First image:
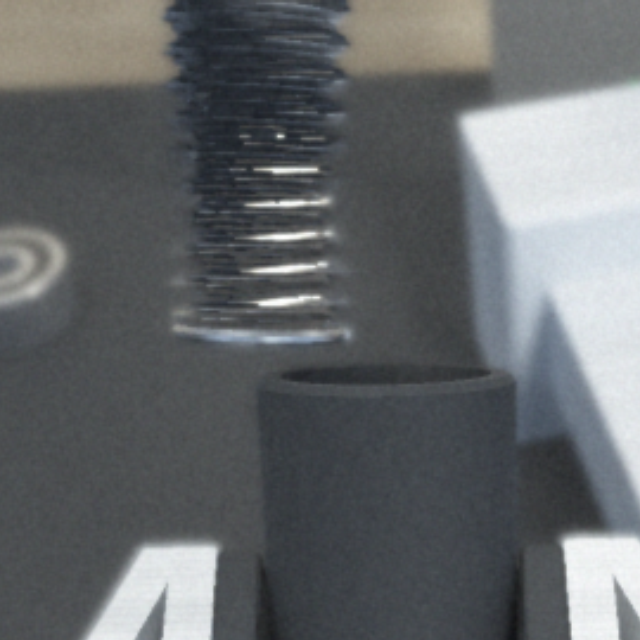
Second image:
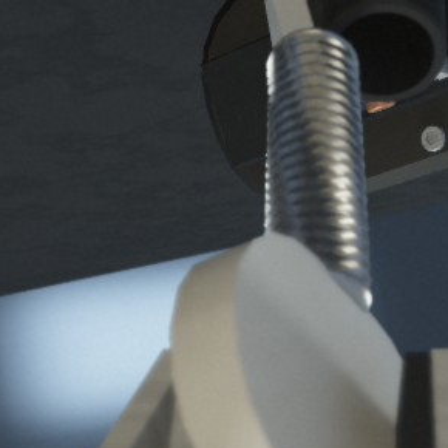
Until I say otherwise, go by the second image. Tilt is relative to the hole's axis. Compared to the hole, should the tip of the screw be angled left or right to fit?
Right.
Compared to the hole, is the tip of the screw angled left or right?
Left.
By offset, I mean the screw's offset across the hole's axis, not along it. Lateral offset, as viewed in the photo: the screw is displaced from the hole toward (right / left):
Left
